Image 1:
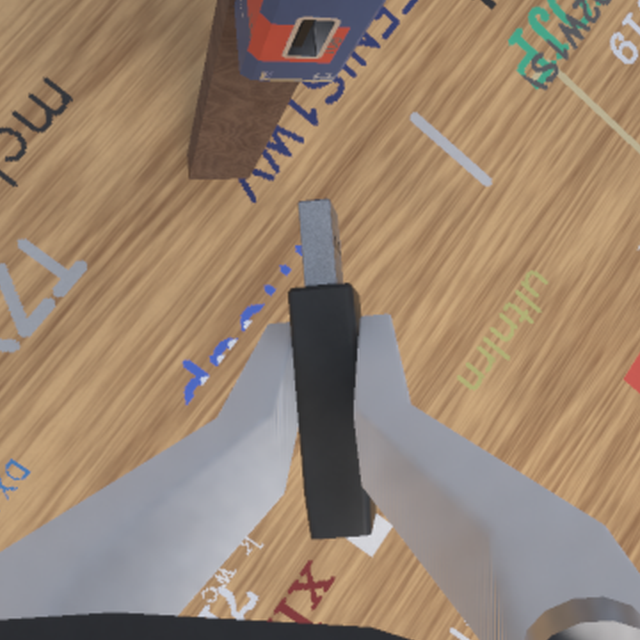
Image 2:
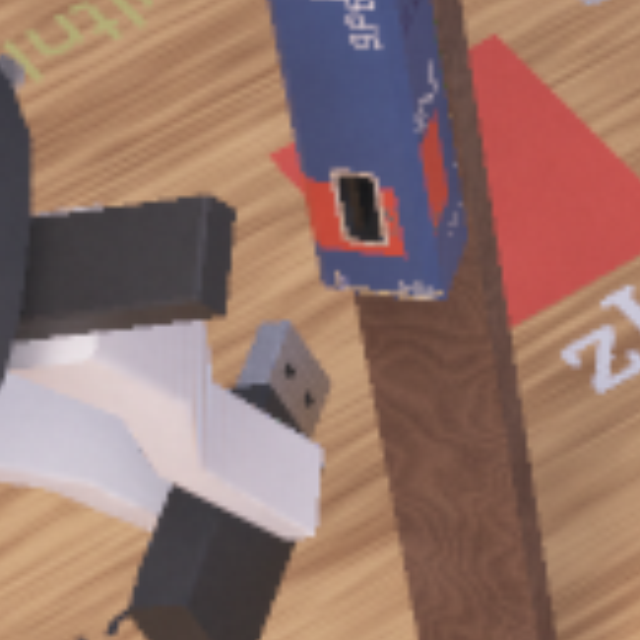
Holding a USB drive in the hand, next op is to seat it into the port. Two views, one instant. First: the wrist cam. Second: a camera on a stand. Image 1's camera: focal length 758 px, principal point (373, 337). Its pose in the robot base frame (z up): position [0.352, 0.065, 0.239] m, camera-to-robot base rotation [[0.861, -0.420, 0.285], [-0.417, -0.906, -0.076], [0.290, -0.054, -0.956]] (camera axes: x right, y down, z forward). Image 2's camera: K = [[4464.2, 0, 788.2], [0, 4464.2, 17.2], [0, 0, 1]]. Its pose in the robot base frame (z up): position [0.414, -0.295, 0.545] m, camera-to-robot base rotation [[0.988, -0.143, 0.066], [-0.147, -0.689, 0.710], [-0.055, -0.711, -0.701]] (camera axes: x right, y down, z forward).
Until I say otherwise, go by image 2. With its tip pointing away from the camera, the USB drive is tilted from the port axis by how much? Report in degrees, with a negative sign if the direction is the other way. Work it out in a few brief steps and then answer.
Tip at (296, 352)
30 mm back along its center line: (224, 541)
If it were straight, that would be at (224, 541)
The difference has a component of 0.0 px away from the camera
At about 4.86 px/mm, that's 0.0 / 4.86 = 0.0 mm
Its tail end leans asin(0.0 / 30) = 0° that way
Answer: 0
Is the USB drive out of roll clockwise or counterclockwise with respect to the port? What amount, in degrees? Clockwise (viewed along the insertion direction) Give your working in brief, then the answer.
Across its tip, its midline runs from (281, 354) to (312, 351)
Matched to the port, that would run from (279, 350) to (314, 355)
So it's rolled about 20° counterclockwise
Answer: 20 degrees counterclockwise
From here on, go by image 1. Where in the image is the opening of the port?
(310, 38)
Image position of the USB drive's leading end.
(318, 207)
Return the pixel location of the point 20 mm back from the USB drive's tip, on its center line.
(330, 345)
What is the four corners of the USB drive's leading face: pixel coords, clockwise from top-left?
(297, 200), (329, 197), (337, 214), (308, 217)
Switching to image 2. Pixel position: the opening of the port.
(360, 208)
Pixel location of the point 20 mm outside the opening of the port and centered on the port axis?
(315, 324)
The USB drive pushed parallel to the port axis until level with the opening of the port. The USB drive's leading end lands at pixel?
(352, 206)
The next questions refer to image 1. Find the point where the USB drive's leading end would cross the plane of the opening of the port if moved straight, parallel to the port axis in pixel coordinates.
(304, 38)
